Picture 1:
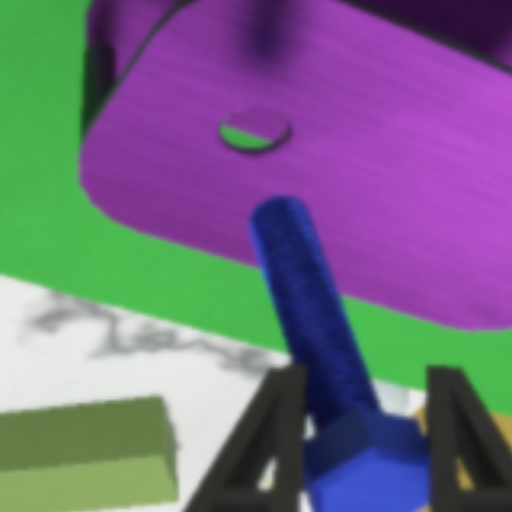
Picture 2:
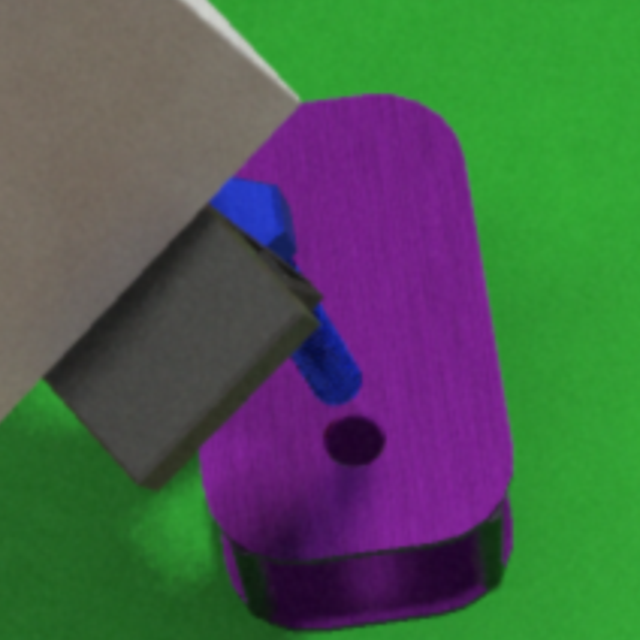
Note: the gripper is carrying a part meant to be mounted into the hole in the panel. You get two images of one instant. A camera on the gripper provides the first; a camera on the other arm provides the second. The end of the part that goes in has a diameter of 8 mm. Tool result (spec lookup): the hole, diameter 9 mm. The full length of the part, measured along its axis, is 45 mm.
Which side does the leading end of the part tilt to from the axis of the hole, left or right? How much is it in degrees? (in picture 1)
left, 9.1°

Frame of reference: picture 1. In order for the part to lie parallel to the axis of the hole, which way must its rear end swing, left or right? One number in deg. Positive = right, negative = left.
-9.1
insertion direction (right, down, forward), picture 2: [0.01, 0.32, 0.95]

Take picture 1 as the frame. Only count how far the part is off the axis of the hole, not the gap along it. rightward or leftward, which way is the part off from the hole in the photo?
rightward
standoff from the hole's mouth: 15 mm
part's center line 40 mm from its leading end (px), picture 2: (248, 239)
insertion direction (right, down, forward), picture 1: [-0.10, -0.84, 0.54]
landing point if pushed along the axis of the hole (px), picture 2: (345, 430)
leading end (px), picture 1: (278, 218)

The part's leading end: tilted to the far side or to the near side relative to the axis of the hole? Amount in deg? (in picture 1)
far side, 9.7°

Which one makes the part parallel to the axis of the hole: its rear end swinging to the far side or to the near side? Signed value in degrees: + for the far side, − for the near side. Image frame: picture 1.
9.7
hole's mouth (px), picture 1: (254, 134)
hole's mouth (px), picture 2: (354, 439)
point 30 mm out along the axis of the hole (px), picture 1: (268, 319)
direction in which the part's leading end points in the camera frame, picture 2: [0.24, 0.32, 0.92]
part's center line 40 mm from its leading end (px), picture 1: (361, 459)
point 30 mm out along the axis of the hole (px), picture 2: (340, 341)
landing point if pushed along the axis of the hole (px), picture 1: (270, 132)
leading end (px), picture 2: (338, 384)
